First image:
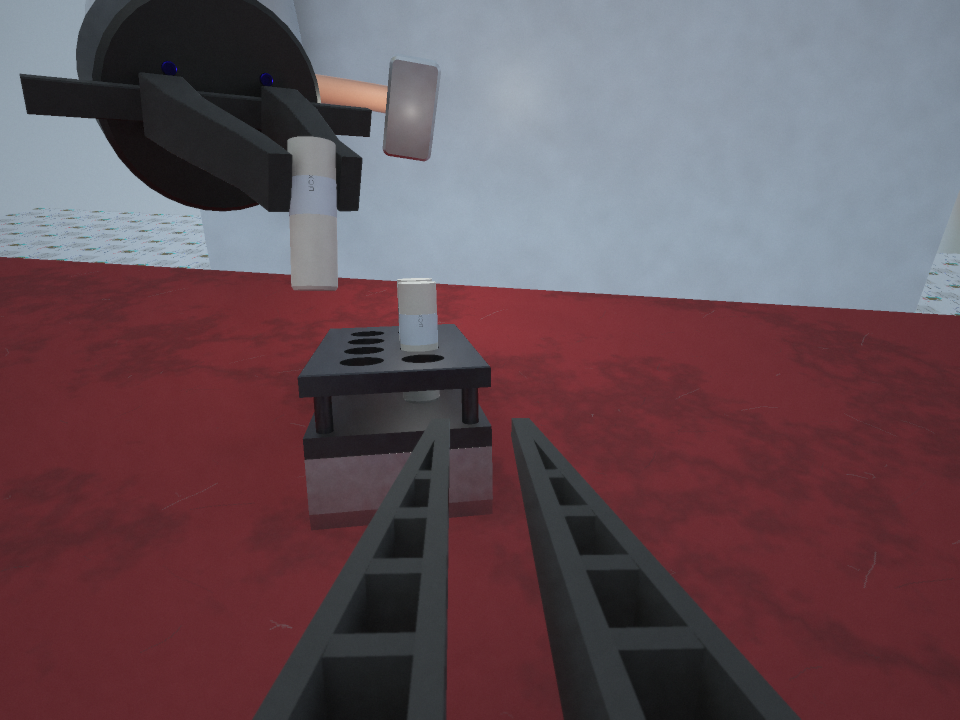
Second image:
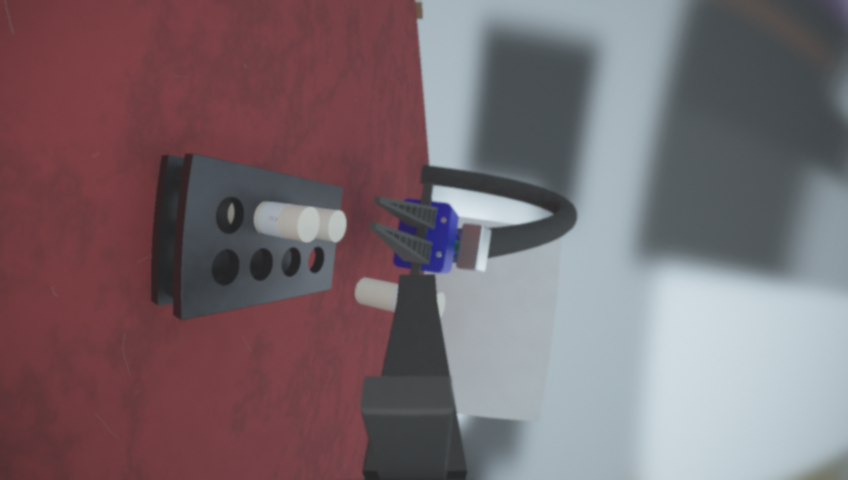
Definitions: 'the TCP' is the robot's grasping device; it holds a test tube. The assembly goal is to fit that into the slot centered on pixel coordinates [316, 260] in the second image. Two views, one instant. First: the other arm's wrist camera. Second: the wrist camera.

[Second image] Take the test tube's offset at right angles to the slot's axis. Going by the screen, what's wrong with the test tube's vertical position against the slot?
It's low
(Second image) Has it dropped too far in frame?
Yes
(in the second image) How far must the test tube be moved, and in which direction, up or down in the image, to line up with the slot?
9.3 mm up
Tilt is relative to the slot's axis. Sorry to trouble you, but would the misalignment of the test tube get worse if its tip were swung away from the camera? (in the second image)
Yes
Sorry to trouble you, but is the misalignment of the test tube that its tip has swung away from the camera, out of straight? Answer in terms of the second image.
Yes
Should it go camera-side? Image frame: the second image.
Yes.
